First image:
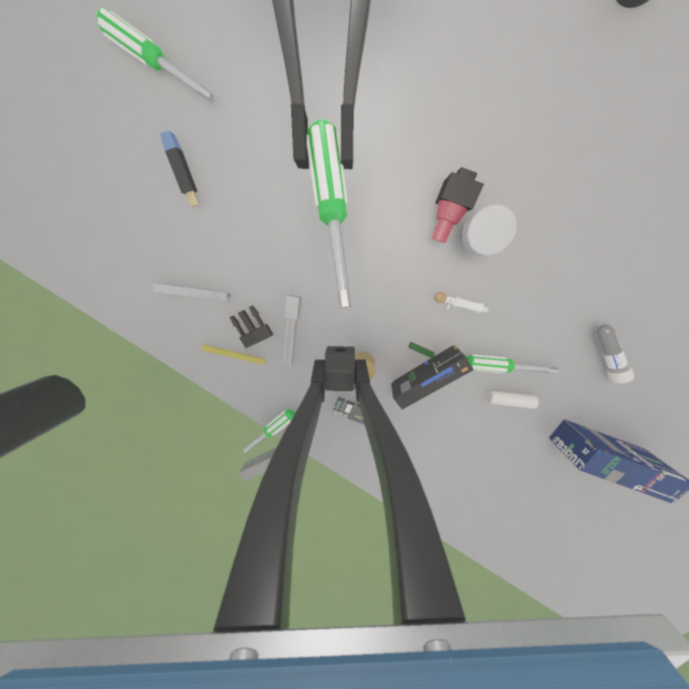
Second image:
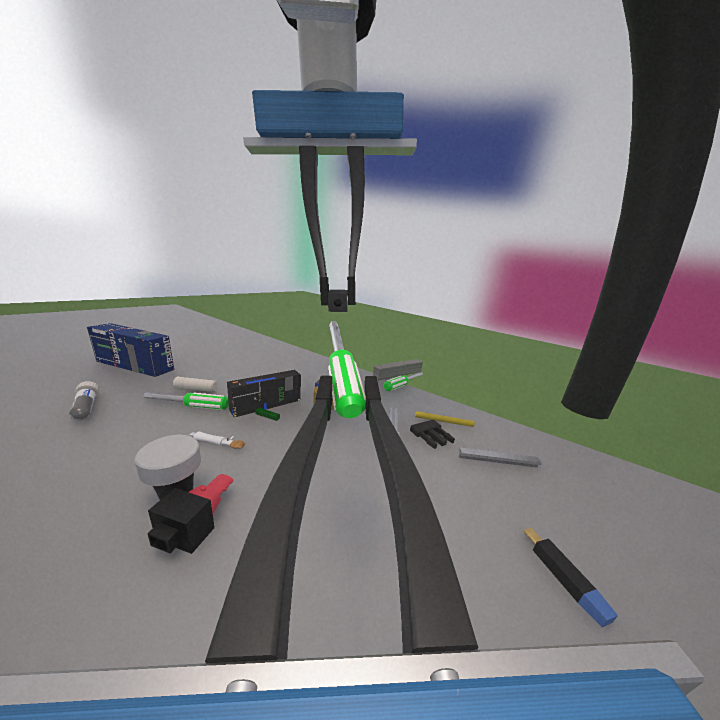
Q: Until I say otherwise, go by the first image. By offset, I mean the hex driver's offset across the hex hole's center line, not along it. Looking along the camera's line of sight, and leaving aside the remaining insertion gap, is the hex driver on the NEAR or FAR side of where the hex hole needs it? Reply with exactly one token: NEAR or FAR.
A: FAR
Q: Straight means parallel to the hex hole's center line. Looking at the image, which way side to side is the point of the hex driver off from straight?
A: Right
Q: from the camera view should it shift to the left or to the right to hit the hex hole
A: to the left
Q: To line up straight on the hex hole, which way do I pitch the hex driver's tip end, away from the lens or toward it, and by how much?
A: Away from the lens, 12°
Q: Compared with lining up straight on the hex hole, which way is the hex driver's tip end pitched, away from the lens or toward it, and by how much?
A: Toward the lens, 12°
